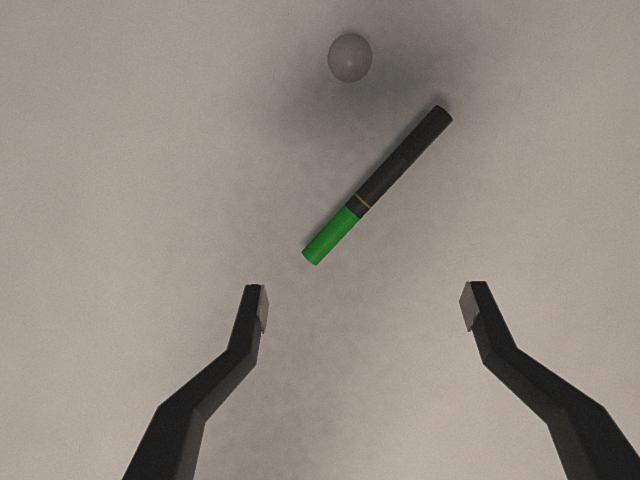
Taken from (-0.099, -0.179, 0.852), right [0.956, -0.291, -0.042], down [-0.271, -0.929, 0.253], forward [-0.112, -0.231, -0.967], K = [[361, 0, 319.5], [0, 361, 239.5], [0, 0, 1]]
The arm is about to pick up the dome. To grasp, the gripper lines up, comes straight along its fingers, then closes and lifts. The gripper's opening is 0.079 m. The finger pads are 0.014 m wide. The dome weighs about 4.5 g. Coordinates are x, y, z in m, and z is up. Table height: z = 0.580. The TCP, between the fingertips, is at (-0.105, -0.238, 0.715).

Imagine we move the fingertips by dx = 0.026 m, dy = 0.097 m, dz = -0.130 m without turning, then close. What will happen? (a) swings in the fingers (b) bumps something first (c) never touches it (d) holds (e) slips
e

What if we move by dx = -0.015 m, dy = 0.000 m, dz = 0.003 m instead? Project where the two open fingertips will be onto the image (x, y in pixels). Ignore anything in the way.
(230, 306) and (426, 304)

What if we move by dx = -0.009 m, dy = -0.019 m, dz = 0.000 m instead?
(261, 338) and (449, 337)

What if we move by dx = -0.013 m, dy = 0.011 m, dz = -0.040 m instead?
(249, 250) and (404, 247)

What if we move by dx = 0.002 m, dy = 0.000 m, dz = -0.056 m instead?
(288, 254) and (431, 251)

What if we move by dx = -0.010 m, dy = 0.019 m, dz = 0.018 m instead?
(215, 274) and (440, 271)

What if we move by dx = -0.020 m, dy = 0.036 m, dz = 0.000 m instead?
(188, 225) and (390, 220)

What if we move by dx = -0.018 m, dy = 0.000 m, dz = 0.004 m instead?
(224, 308) and (421, 306)

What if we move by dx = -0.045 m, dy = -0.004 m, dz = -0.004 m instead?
(176, 324) and (356, 322)
